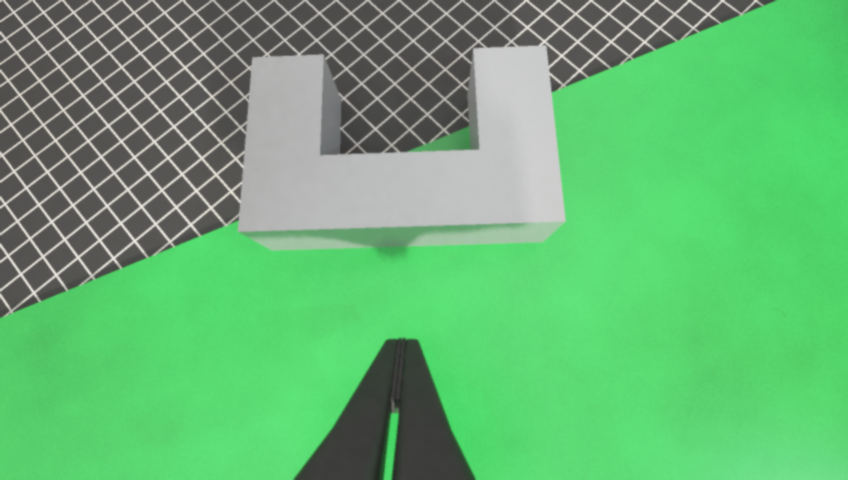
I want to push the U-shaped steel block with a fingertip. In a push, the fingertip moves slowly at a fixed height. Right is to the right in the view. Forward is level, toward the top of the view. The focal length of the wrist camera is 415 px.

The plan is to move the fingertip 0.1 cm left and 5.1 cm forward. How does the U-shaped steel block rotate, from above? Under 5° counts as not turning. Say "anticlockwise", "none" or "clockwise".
none
